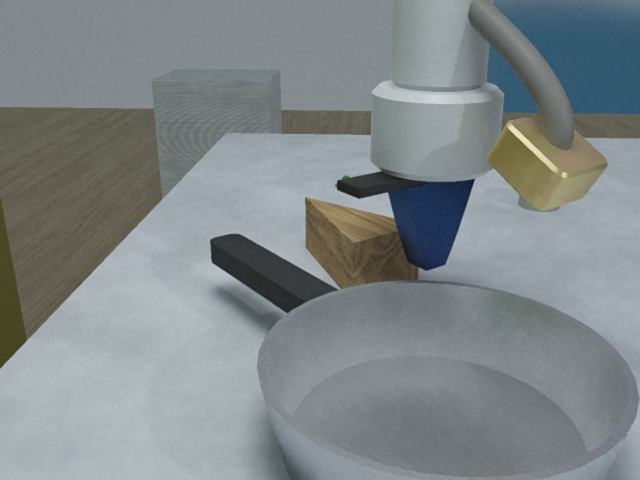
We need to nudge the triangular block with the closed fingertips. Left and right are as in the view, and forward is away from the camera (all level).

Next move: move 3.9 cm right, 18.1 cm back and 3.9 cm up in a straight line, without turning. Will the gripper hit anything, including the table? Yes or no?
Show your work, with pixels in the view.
Path of the gripper's tip: (426, 265) to (636, 378)
Height above the table: 3.1 cm to 7.0 cm
After 4.0 cm, a finger hits the pan at (453, 283).
Answer: Yes
